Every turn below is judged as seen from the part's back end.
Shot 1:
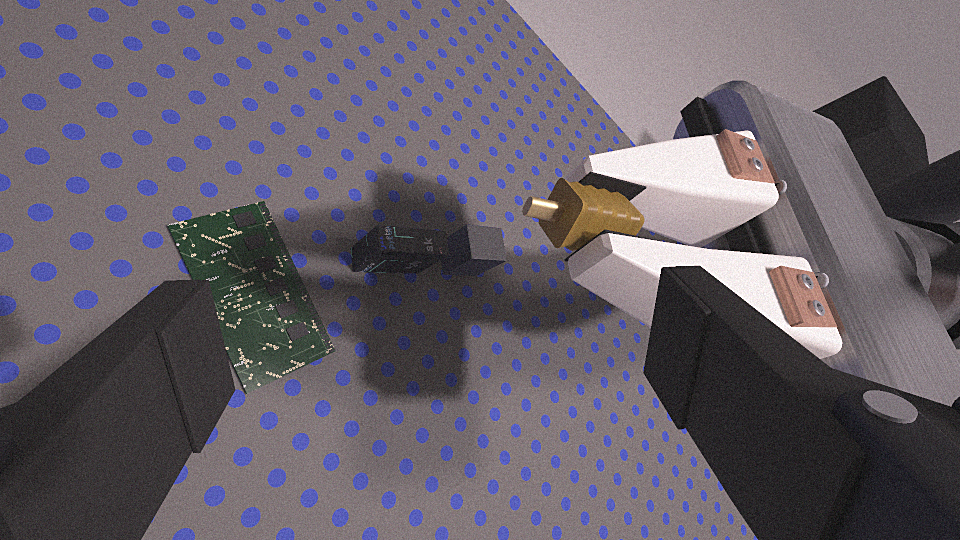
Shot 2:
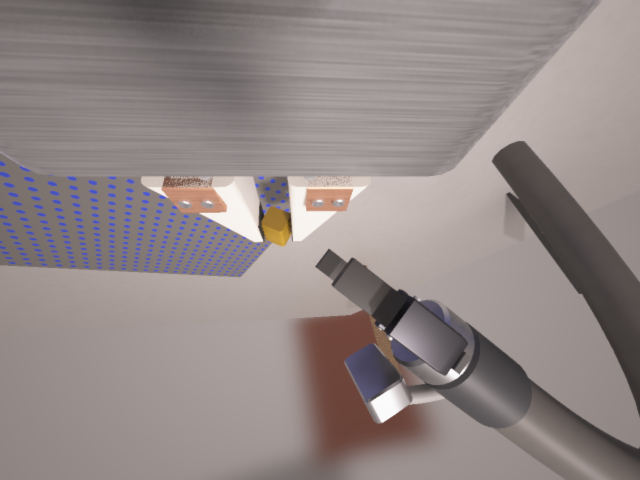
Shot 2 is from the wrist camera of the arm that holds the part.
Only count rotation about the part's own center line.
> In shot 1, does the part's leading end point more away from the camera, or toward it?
Toward
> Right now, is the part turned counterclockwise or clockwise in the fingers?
Clockwise
